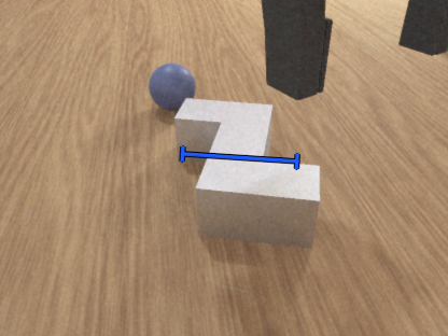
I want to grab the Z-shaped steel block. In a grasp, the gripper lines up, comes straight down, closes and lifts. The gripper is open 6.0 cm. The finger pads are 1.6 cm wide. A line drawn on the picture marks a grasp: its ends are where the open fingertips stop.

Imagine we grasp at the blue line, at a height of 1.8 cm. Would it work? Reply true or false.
true
